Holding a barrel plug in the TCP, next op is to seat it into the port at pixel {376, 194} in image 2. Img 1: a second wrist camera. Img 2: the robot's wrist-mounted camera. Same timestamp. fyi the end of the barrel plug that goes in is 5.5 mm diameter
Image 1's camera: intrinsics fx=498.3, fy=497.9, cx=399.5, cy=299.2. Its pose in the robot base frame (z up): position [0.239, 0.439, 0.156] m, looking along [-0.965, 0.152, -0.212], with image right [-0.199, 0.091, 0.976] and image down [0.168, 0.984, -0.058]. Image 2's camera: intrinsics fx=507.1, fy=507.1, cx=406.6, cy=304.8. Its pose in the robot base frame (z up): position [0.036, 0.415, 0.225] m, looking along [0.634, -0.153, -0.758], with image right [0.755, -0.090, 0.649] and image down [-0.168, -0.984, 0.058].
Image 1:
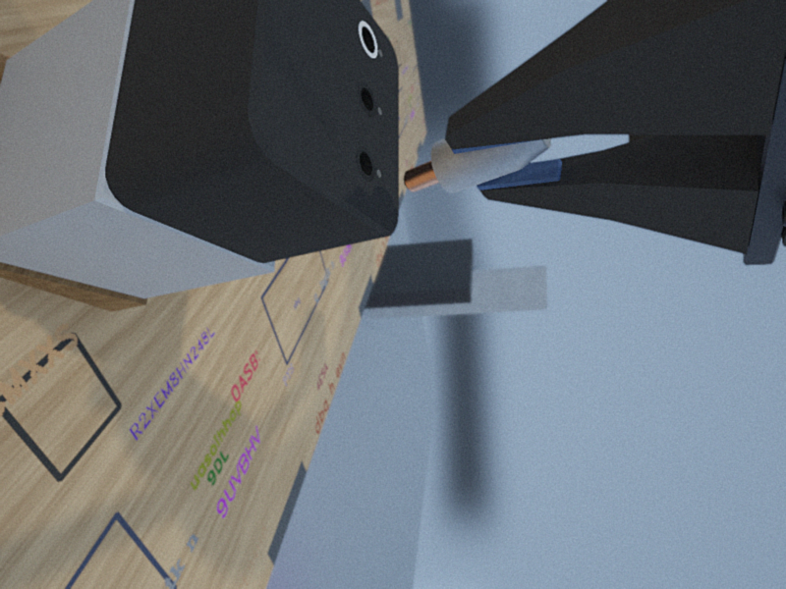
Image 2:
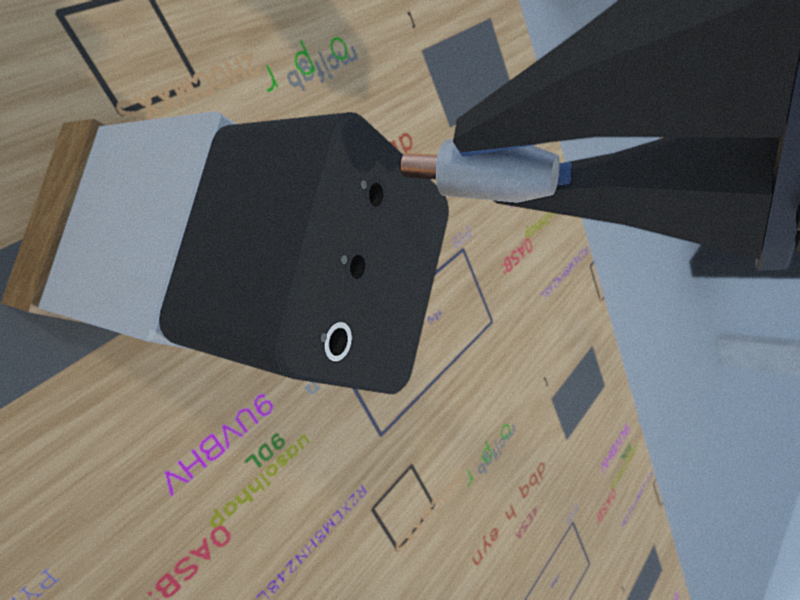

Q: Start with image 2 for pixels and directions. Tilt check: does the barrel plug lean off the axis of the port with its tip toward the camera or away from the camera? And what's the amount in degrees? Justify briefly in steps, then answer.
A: If it were straight, the barrel plug would be seen about 55° from end-on
It's seen about 63° from end-on
Its back end leans 63 - 55 = 8° away from the camera, so its tip points toward the camera
Answer: toward, 8 deg
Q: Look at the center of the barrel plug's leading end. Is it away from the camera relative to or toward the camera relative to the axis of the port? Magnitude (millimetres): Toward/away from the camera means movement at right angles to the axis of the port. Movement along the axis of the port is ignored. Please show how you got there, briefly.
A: Image 2: tip at (403, 165), port at (376, 194)
Image 1: tip at (408, 182), port at (365, 163)
Let g be the gap along the axis, d the offset away from image 2's camera, and s the offset downward in image 2
s ≈ -6.9 mm
In image 2 it looks 6.3 mm out along the axis: 0.79 g + 0.61 d + 0.02 s = 6.3
In image 1 it looks 8.7 mm out along the axis: 0.88 g - 0.47 d + 0.08 s = 8.7
Solving: g = 9.5 mm, d = -1.8 mm
Answer: toward, 1.8 mm
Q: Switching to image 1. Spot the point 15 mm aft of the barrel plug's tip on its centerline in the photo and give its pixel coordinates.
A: (460, 161)
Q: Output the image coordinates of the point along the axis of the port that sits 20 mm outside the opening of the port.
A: (438, 141)
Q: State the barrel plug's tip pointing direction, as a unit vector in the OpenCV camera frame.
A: [-0.79, 0.17, 0.59]
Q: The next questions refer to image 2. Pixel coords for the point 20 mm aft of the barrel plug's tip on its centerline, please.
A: (485, 170)
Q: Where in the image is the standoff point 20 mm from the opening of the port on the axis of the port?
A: (445, 195)
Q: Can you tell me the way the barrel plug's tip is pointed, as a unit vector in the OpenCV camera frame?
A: [-0.89, -0.17, 0.42]
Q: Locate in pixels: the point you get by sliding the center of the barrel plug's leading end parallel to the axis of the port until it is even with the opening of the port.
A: (370, 165)
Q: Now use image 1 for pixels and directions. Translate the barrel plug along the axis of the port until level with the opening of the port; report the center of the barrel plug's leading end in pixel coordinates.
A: (375, 191)
